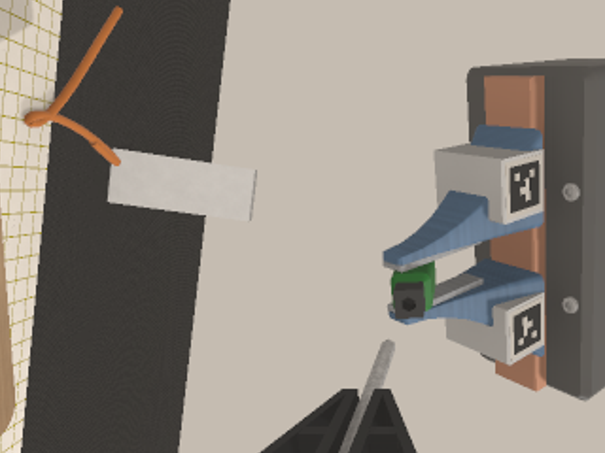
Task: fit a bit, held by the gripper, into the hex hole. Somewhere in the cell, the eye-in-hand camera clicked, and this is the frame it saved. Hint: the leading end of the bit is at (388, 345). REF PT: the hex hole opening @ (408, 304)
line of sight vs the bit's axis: 24 degrees
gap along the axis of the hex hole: 9 mm
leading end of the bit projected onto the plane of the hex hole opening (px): (393, 328)
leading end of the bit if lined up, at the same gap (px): (404, 320)
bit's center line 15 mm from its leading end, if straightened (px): (378, 381)
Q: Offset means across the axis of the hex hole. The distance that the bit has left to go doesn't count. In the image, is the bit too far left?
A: Yes
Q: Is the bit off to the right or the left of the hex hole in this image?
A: The left
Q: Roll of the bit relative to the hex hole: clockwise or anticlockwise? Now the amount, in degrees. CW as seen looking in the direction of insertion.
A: Can't tell exactly from this view: somewhere between 10 degrees clockwise and 24 degrees anticlockwise. A closer look or another angle would help.
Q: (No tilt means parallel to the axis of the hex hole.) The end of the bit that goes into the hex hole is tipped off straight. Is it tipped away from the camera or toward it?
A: away
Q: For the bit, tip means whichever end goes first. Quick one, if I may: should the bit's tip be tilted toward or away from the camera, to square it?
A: Toward
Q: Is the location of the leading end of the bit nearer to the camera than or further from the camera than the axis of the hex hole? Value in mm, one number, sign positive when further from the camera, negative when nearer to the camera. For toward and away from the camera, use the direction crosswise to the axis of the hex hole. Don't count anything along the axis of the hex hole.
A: 7
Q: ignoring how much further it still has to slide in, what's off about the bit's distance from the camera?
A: it's too far
